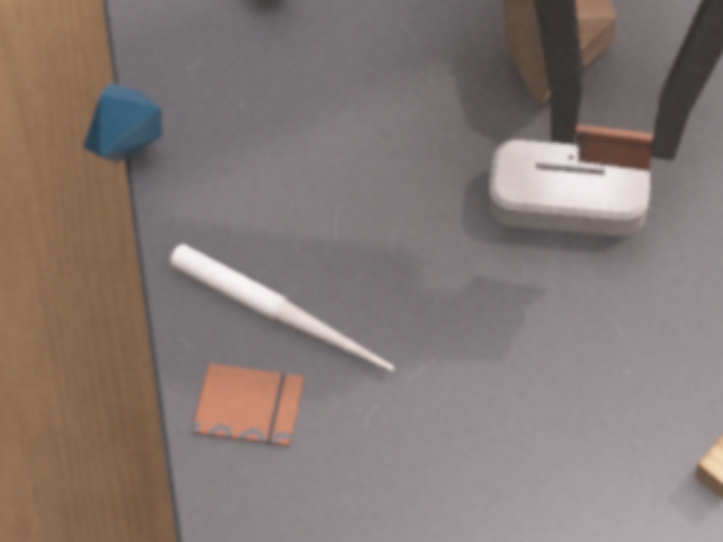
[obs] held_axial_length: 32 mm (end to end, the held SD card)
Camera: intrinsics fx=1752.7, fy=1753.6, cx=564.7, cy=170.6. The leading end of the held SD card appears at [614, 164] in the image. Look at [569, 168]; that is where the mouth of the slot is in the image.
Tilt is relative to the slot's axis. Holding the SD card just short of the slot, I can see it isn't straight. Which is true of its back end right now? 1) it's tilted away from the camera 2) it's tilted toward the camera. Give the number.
2
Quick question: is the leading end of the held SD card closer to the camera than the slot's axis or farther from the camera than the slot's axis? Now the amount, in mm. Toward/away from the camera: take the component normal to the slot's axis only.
closer, 13 mm
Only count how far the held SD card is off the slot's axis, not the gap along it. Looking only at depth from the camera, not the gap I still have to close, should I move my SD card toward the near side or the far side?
Toward the far side.
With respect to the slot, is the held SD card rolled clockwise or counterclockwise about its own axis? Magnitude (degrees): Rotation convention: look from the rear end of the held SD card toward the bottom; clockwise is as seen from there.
clockwise, 3.4°
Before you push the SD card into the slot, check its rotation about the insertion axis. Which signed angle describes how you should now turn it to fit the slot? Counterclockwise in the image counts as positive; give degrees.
+3.4°
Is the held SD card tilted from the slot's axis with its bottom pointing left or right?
right
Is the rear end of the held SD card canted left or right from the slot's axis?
left
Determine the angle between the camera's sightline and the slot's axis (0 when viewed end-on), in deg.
30.0°
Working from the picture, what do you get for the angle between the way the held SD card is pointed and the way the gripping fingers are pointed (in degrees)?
44.8°
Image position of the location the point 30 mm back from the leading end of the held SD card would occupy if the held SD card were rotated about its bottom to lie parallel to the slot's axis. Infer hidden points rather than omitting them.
[620, 116]
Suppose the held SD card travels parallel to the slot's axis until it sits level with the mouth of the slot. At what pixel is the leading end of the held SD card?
[608, 205]
